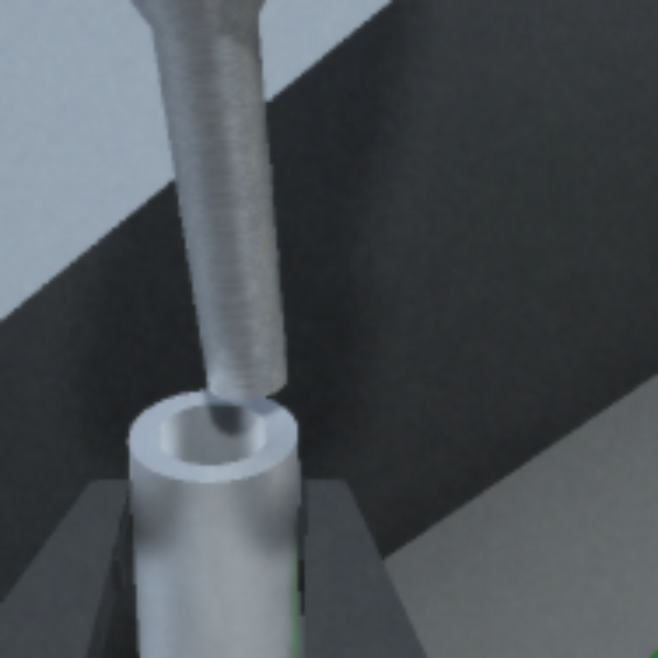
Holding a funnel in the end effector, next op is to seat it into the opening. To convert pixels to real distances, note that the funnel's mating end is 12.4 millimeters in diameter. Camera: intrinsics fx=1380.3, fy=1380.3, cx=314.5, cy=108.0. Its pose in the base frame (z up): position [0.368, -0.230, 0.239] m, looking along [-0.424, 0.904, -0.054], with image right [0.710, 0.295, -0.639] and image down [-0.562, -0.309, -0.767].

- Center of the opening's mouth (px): [213, 433]
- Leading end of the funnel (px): [248, 381]
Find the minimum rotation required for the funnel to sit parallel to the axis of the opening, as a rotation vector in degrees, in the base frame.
[1, 6, -1]
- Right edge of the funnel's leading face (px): [287, 376]
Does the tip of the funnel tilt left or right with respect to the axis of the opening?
Right
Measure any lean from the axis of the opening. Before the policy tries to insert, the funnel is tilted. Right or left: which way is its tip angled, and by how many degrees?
Right, 5 degrees
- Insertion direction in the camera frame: [0.00, 0.95, 0.32]
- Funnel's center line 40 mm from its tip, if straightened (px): [242, 72]
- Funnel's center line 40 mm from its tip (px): [210, 69]
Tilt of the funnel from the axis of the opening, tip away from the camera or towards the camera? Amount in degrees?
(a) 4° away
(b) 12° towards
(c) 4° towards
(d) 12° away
c
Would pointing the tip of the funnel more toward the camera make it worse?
Yes
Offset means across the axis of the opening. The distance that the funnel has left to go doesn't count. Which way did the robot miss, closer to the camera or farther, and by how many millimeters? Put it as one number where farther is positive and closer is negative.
+4 mm
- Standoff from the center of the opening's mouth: 5 mm
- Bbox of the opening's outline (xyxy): [157, 404, 269, 465]
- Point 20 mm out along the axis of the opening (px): [209, 285]
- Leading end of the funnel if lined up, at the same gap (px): [212, 399]
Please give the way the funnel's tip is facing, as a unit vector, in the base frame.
[-0.58, -0.03, -0.81]
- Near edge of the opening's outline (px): [213, 465]
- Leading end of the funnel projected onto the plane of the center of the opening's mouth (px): [248, 415]
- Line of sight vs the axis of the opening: 58°
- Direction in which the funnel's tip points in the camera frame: [0.10, 0.96, 0.27]
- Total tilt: 6°
